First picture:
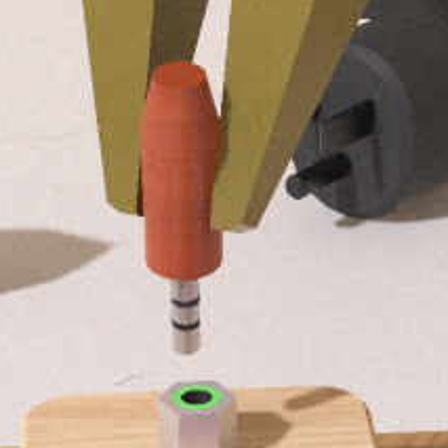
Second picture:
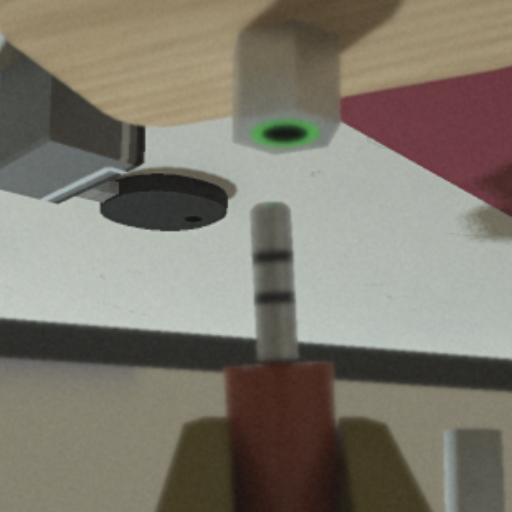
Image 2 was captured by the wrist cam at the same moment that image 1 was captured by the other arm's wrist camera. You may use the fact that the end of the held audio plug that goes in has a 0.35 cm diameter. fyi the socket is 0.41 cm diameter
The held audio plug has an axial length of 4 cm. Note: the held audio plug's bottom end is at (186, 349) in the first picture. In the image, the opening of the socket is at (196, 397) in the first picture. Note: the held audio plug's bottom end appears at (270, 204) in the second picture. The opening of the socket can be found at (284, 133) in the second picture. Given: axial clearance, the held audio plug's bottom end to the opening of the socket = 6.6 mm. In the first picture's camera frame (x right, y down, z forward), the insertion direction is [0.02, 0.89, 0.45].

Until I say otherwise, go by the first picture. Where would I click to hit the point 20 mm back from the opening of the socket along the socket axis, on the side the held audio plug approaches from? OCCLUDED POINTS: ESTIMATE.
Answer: (193, 253)
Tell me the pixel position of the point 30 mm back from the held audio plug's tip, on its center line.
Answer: (181, 146)
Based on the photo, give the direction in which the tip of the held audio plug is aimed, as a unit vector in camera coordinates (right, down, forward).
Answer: [0.02, 0.80, 0.60]
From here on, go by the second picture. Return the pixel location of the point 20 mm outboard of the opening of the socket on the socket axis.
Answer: (284, 357)
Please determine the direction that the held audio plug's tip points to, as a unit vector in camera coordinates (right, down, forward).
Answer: [-0.05, -1.00, -0.01]
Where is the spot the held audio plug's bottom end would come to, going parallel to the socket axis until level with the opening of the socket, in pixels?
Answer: (270, 132)
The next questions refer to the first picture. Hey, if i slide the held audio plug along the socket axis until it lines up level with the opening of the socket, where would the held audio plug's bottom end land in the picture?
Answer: (187, 395)
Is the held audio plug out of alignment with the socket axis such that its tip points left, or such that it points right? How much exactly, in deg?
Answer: right, 0.2°
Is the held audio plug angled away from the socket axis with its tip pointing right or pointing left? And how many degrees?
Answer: right, 0.2°
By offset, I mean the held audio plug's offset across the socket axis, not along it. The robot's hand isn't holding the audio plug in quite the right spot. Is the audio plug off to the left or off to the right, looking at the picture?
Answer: It's off to the left.
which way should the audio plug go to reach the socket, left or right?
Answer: right
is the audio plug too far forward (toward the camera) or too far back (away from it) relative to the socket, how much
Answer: too far back, 0.6 mm
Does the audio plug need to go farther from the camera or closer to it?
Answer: Closer to the camera, by 0.6 mm.
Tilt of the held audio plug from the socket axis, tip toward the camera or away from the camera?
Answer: away
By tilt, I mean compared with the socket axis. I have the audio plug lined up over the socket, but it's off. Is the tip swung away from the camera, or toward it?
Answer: Away from the camera.
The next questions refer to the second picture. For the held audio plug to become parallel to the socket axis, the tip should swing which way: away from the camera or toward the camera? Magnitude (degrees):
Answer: away, 9.8°
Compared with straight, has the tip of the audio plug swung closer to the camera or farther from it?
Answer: closer
